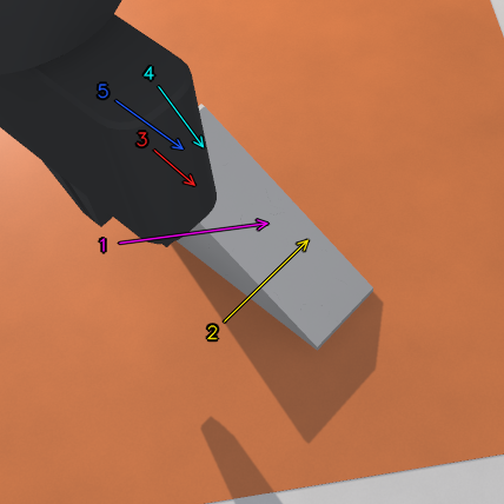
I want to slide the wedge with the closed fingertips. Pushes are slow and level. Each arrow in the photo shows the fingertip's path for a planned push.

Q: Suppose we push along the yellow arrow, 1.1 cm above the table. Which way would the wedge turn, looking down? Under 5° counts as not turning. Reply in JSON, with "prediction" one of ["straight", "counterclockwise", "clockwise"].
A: {"prediction": "counterclockwise"}
